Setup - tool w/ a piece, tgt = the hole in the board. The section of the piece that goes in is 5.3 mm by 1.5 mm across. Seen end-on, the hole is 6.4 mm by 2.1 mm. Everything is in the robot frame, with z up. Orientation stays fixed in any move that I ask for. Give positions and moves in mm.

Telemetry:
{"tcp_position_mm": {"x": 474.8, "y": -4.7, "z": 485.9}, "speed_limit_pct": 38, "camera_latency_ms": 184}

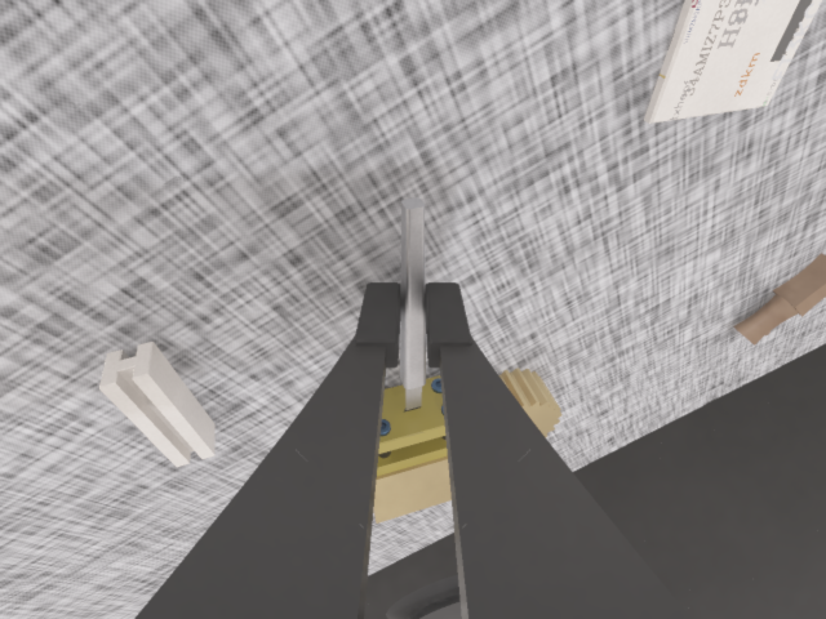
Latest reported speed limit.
38%
